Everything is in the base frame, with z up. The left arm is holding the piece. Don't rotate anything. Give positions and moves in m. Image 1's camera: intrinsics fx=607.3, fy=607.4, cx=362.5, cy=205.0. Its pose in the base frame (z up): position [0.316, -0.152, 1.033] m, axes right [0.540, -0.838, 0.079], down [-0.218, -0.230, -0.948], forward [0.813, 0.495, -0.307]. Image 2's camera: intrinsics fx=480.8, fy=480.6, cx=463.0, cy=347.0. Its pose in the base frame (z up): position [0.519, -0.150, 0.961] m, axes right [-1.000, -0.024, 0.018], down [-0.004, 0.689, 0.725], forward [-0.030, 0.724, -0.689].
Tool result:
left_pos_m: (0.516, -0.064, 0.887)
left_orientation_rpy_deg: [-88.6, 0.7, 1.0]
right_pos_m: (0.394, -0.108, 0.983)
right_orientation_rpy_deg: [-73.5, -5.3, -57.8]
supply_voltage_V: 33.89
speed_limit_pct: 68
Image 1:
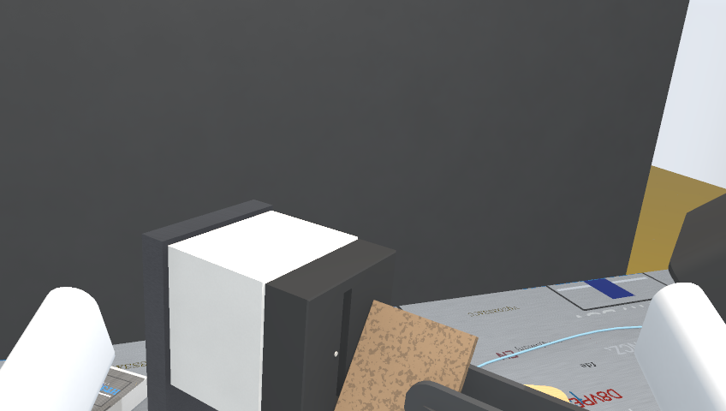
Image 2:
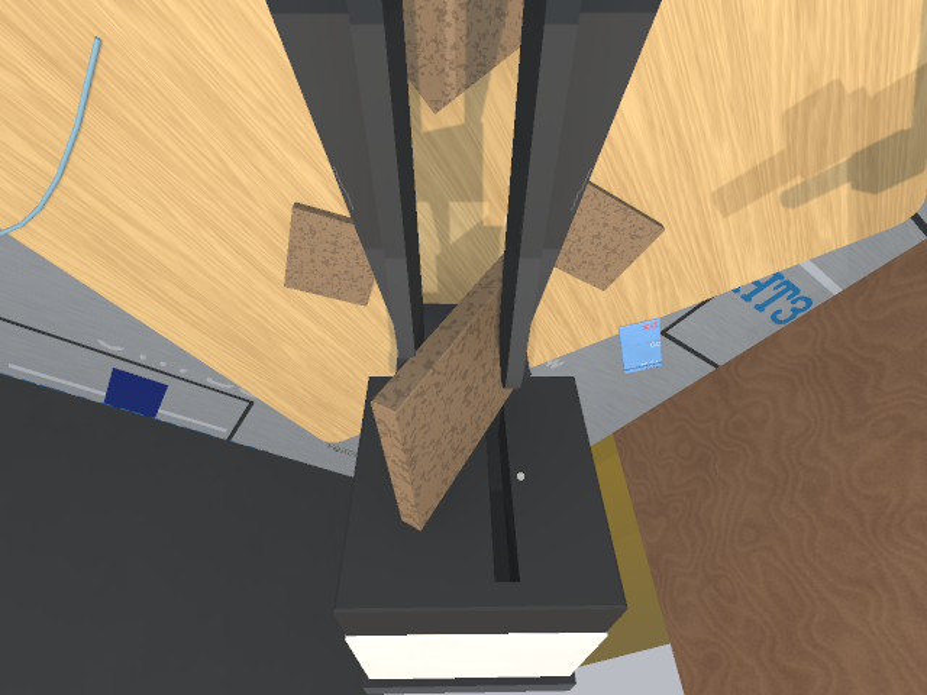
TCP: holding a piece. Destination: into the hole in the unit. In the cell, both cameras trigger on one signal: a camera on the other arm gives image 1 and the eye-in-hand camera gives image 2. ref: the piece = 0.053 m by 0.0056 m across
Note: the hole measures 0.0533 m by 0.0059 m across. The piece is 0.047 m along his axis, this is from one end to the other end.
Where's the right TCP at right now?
(0.394, -0.108, 0.983)
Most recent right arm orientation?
[-73.5, -5.3, -57.8]
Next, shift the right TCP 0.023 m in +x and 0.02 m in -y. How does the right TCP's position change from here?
(0.023, -0.020, 0.000)
